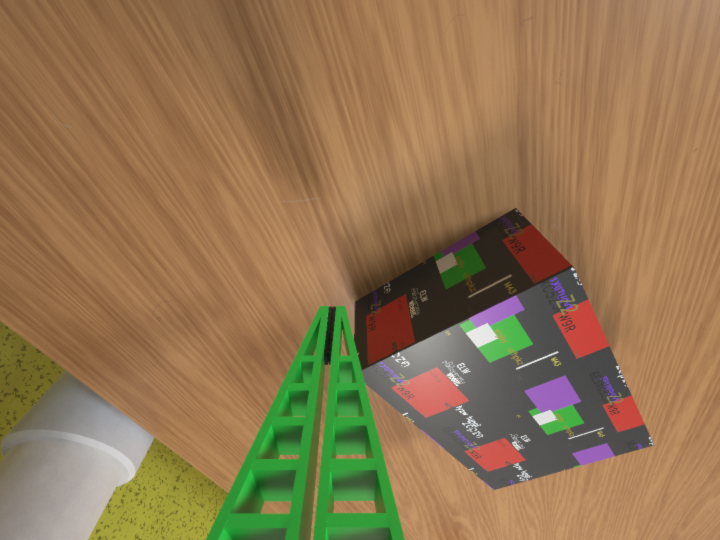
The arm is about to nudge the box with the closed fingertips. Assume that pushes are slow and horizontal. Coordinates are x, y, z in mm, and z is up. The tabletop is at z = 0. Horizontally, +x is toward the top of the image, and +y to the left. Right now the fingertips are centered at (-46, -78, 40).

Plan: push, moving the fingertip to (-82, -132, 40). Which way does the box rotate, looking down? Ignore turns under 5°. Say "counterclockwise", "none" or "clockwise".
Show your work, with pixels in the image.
The push goes from (332, 311) to (454, 368).
In the image, it goes mostly right.
The center of mass is at (502, 372). Projected to the push's height, it's at (514, 399).
The push's line passes through the center of mass.
Pushing right, through the center of mass, slides it with almost no turn.
Answer: none
